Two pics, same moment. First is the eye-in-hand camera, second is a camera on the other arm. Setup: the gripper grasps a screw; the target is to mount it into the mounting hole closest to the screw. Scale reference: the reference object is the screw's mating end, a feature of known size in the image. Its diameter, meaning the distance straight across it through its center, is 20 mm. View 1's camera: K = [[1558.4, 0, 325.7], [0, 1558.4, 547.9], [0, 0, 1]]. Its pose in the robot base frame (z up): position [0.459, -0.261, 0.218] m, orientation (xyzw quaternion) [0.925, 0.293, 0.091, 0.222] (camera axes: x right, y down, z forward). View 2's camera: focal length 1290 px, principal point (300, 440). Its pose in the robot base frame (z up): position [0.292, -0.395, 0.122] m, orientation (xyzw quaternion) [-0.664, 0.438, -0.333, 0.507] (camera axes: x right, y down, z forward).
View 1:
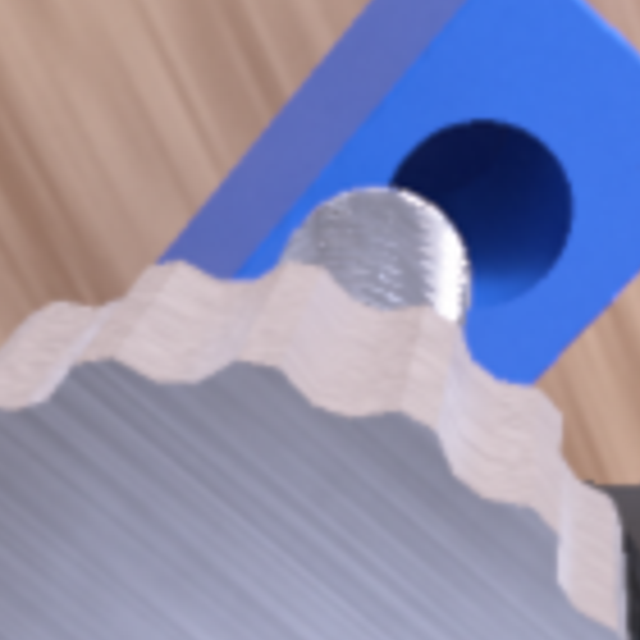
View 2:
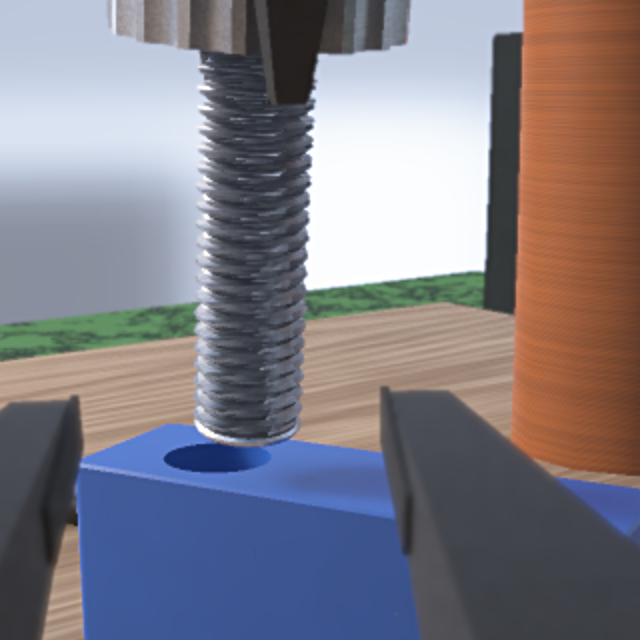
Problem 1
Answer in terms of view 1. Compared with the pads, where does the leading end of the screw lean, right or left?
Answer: right
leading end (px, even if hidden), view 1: (377, 278)
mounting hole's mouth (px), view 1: (477, 216)
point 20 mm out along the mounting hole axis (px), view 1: (503, 273)
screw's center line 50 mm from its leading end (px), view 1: (304, 485)
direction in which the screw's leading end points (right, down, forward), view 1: [0.14, -0.47, 0.87]
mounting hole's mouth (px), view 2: (217, 457)
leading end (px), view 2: (247, 426)
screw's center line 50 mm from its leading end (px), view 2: (255, 153)
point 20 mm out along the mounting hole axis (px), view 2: (215, 355)
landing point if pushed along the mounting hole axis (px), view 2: (248, 472)
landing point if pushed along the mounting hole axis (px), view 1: (371, 252)
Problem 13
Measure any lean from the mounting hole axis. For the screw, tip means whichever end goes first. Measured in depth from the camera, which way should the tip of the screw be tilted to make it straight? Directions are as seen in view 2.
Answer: Toward the camera
